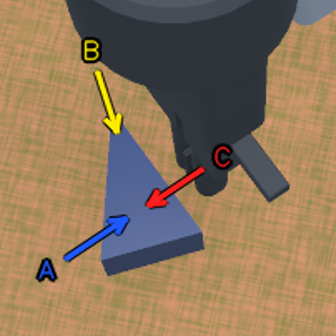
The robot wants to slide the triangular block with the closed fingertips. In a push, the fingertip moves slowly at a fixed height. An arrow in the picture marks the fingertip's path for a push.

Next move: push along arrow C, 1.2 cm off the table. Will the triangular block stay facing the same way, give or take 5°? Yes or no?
Yes
